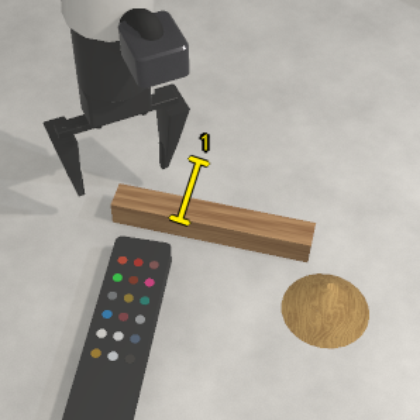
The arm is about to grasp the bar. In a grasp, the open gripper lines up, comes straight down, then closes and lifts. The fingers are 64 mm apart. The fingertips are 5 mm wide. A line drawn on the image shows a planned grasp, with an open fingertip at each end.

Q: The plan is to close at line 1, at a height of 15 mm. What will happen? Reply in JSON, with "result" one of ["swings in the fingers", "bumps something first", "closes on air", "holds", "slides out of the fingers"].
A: {"result": "bumps something first"}
